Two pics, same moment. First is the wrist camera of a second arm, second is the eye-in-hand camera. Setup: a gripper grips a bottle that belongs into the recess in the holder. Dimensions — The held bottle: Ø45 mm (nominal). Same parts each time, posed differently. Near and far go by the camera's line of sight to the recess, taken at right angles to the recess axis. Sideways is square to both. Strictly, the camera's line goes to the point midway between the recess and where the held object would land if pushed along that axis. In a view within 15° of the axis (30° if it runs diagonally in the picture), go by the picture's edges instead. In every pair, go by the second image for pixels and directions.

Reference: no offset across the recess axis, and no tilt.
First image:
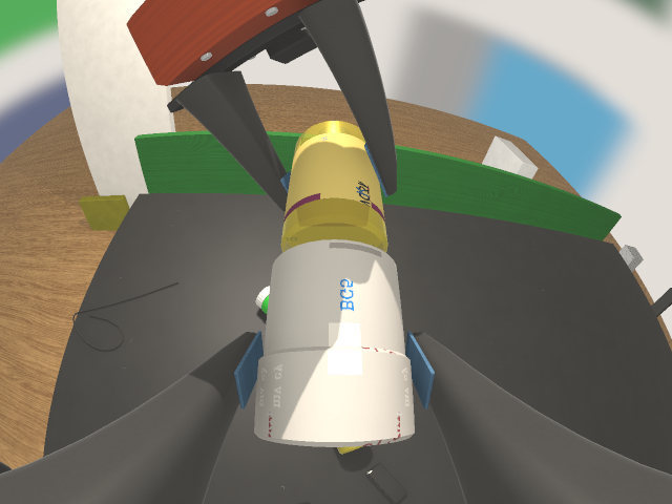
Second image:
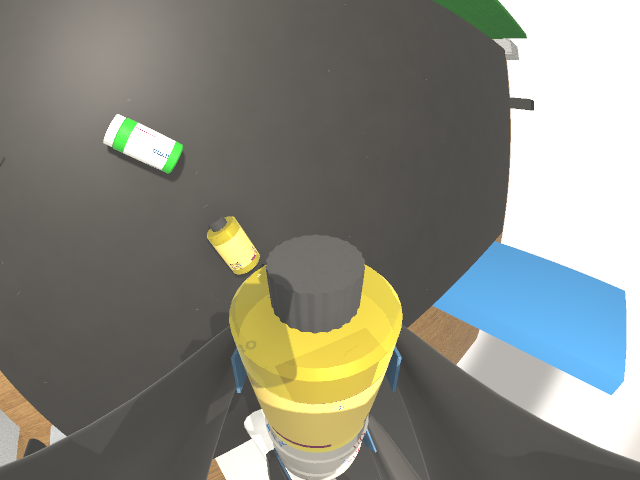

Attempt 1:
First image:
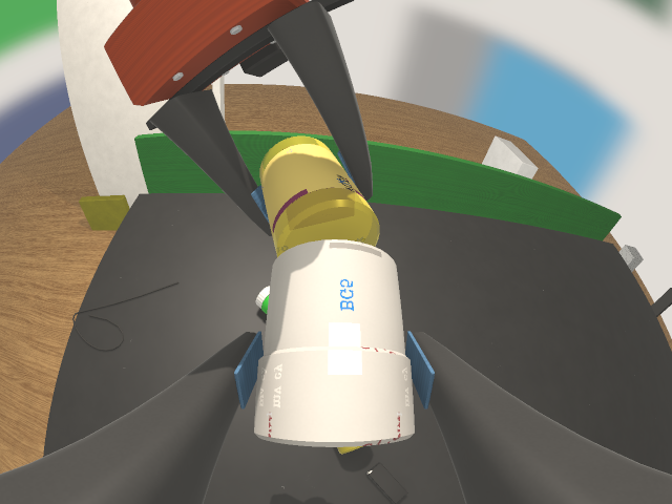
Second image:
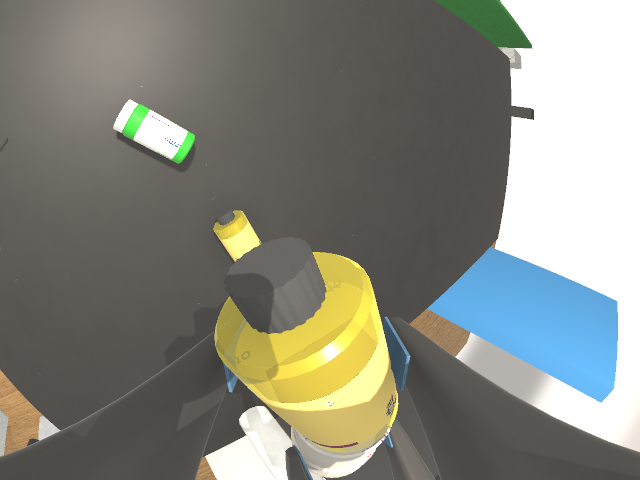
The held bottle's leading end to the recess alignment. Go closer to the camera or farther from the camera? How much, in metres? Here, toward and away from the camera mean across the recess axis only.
0.003 m farther

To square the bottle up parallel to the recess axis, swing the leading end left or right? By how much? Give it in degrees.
20° left
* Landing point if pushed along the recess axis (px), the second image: [344, 415]

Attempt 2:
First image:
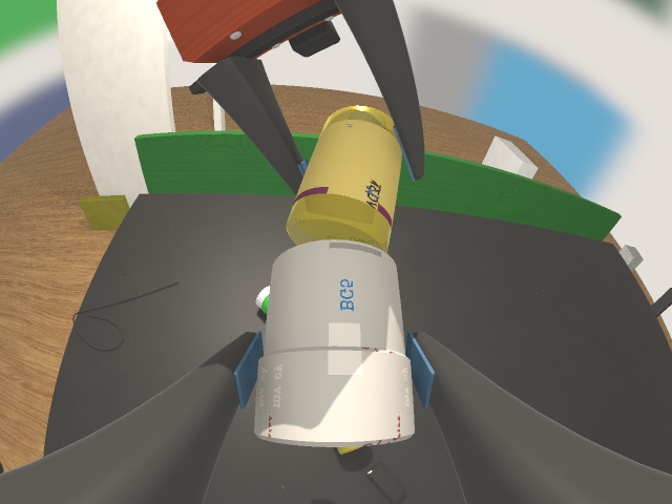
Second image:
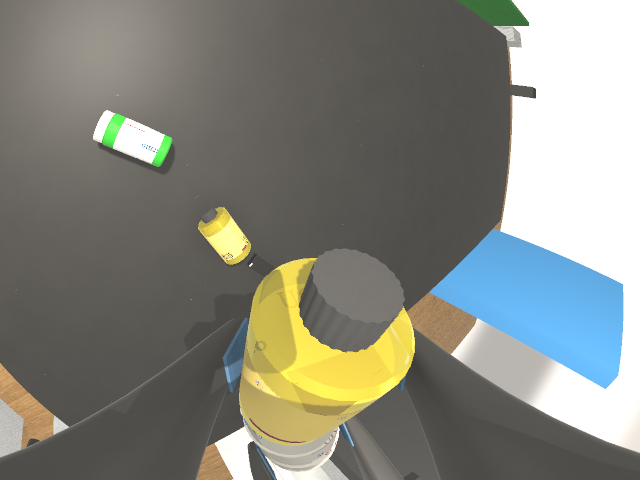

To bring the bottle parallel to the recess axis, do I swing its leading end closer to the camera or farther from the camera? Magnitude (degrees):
6° closer

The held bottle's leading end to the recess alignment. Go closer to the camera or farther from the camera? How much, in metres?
0.001 m closer

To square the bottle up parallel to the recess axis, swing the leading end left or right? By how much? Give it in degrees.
15° right
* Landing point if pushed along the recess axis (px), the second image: [291, 409]

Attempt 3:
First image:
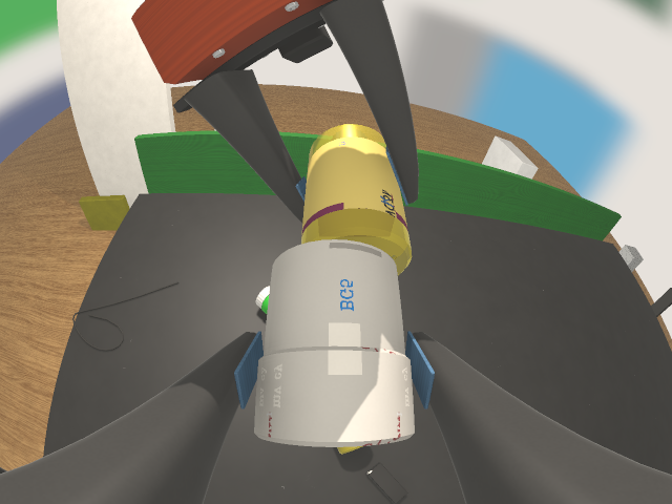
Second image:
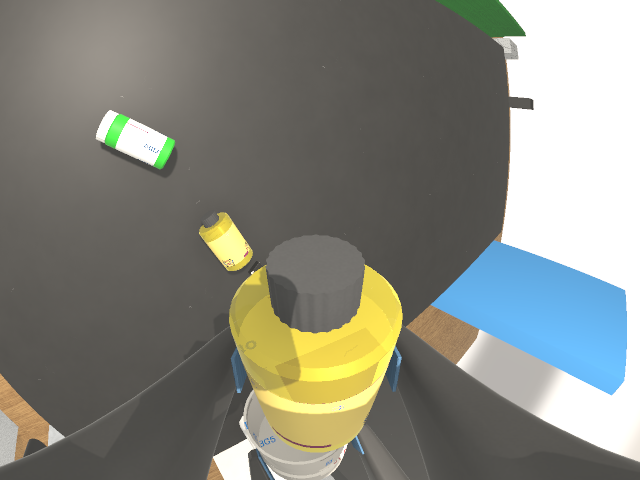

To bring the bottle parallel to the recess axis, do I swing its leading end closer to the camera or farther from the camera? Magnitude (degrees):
0°

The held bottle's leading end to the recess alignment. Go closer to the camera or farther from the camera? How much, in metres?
0.001 m closer

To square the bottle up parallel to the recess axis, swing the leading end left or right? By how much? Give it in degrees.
0°
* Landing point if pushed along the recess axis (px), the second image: [316, 409]

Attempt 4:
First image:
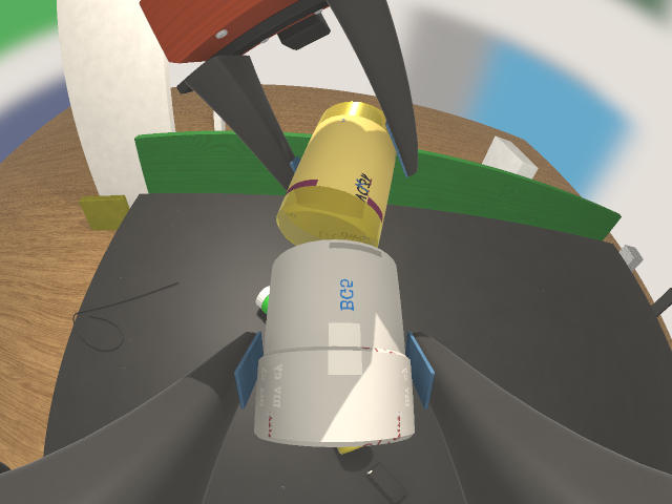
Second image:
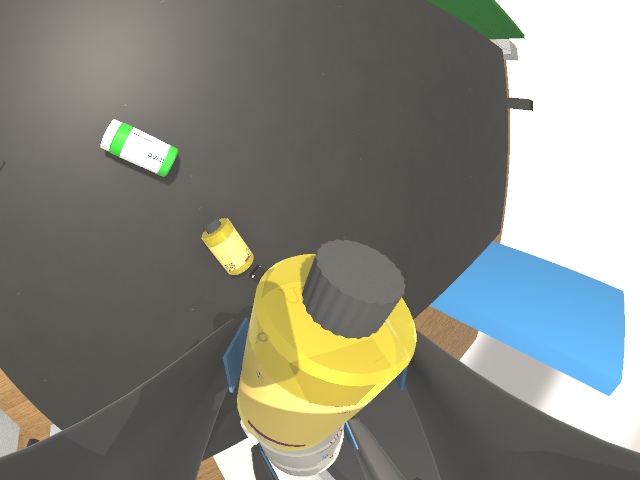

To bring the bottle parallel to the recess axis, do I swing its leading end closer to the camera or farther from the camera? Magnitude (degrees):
4° closer

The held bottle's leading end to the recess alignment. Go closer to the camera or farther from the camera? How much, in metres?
0.003 m farther

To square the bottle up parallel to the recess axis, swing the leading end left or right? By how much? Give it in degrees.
16° right
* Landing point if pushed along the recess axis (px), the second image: [290, 417]
